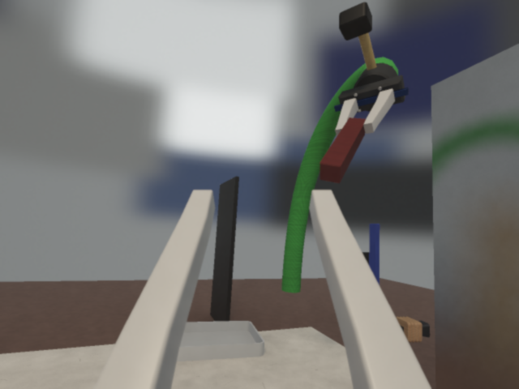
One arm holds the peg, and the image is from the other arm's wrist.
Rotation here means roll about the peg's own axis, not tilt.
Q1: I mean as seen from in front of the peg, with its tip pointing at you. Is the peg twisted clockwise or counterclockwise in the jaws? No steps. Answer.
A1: Clockwise

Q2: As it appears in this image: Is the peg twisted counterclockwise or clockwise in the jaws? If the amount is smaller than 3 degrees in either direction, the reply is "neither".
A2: Clockwise

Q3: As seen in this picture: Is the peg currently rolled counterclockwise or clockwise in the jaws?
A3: Clockwise

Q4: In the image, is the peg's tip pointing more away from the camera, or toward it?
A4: Toward
